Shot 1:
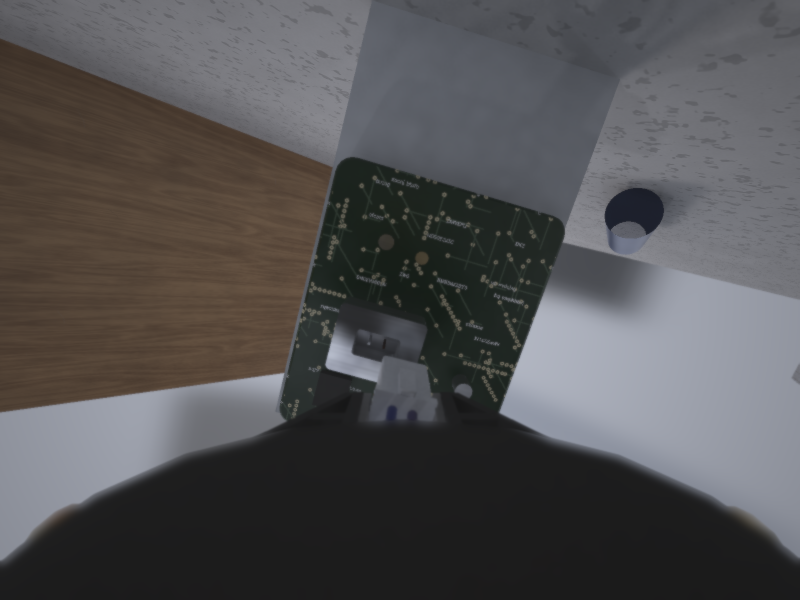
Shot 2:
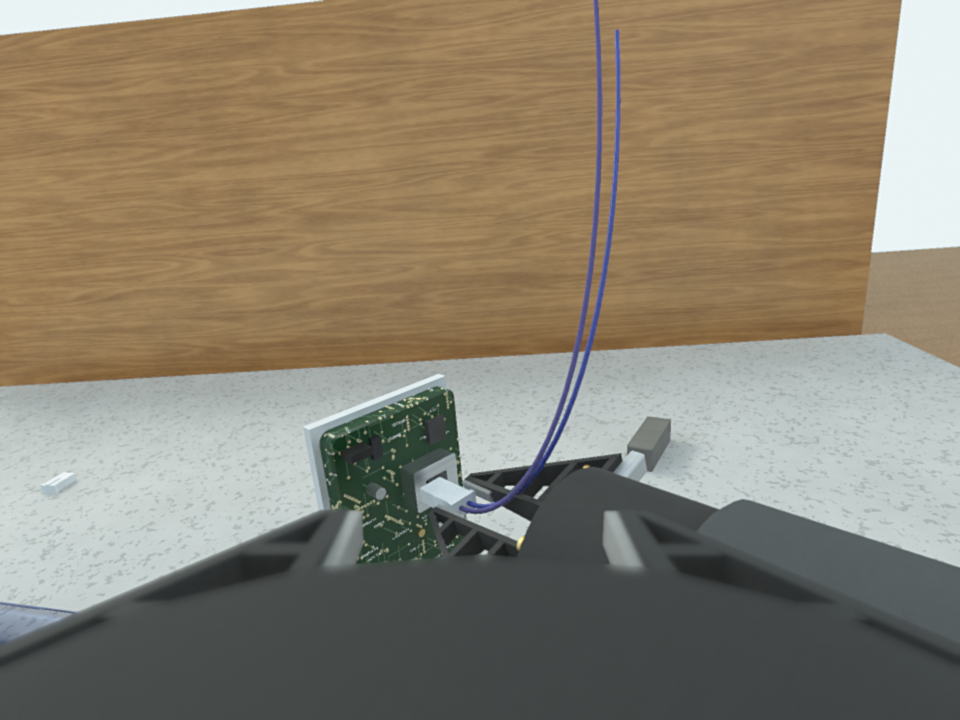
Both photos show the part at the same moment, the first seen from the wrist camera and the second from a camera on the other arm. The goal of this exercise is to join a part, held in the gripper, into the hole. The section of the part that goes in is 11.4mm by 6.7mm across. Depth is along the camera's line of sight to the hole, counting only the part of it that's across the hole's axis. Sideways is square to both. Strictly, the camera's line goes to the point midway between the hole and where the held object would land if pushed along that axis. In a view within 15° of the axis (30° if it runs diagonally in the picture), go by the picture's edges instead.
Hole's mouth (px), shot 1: (375, 347)
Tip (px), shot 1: (402, 372)
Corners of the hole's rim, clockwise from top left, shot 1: (357, 328), (401, 340), (393, 365), (350, 354)
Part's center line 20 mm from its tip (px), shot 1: (402, 410)
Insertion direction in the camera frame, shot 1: [0.01, -0.20, 0.98]
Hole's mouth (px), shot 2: (437, 482)
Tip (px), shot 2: (430, 489)
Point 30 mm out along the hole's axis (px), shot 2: (486, 505)
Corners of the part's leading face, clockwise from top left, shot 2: (419, 488), (439, 476), (441, 490), (421, 502)
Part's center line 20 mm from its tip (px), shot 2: (463, 505)
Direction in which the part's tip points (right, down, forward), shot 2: [-0.71, -0.16, 0.69]
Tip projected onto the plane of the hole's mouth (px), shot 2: (422, 485)
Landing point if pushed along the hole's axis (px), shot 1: (402, 363)
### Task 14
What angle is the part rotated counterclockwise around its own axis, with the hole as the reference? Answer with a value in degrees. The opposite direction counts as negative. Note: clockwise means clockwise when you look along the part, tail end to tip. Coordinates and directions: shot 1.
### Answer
1.4
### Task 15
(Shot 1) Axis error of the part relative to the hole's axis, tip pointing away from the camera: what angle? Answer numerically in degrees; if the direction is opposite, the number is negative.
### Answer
-0.2
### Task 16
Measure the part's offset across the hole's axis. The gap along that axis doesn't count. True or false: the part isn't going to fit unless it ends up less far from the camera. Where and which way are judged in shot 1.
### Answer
True
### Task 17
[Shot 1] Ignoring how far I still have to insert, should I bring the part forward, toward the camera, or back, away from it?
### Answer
I should bring it forward.
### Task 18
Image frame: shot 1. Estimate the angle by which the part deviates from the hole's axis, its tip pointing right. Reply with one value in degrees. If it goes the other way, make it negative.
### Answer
-0.3
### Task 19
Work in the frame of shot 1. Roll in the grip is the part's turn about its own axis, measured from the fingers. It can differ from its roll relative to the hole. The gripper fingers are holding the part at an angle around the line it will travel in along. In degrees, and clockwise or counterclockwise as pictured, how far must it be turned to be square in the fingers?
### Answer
14.5 degrees, counterclockwise
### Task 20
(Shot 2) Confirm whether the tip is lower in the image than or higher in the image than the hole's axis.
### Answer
Lower
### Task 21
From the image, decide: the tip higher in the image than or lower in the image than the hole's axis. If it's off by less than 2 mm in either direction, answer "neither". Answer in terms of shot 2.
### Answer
Lower
